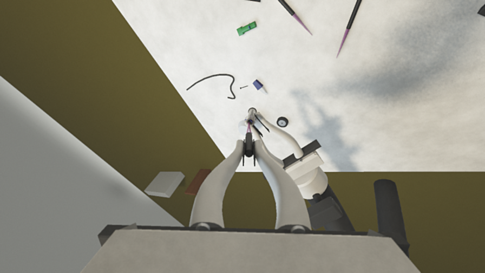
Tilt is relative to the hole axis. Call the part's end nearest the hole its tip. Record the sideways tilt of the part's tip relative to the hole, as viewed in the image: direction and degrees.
Left, 3°
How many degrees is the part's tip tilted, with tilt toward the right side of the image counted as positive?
-3°
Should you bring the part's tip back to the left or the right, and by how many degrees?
The right, 3°
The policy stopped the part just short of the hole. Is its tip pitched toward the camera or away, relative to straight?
Its tip is pitched away from the camera.
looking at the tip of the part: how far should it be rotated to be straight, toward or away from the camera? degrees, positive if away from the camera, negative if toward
-3°
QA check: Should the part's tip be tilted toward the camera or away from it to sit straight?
The tip should be tilted 3° toward the camera.
